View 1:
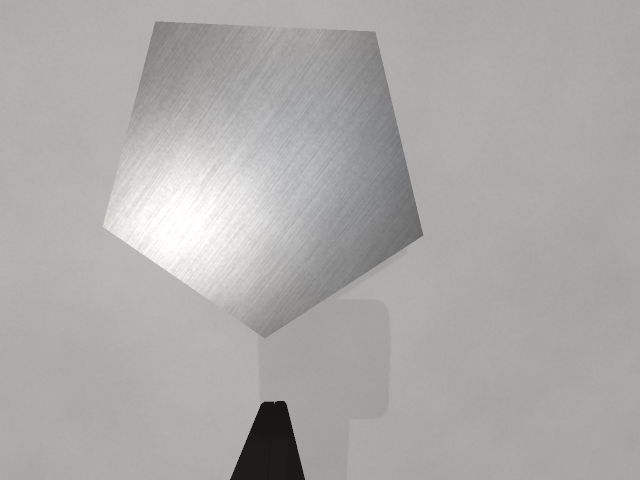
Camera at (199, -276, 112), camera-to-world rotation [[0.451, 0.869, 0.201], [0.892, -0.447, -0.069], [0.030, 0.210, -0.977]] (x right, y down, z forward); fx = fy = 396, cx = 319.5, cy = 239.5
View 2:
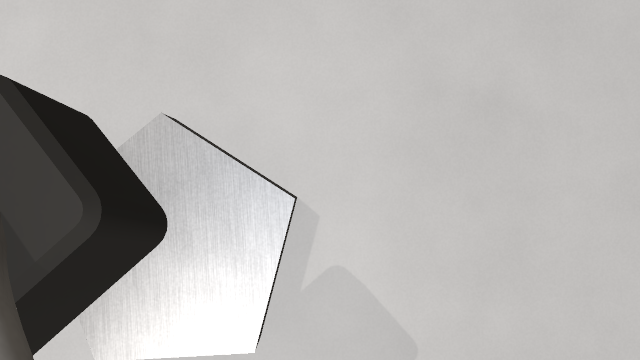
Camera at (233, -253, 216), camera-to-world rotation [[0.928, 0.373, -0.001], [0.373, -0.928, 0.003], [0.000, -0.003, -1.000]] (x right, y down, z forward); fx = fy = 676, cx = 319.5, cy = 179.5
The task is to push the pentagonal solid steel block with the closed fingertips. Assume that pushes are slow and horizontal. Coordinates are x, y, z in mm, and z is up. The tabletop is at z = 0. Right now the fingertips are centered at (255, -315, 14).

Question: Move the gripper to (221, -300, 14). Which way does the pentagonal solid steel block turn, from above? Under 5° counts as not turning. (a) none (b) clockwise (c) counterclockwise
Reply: a

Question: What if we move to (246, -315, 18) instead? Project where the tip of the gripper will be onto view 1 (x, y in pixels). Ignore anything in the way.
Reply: (257, 386)

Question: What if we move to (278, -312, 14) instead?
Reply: (321, 464)
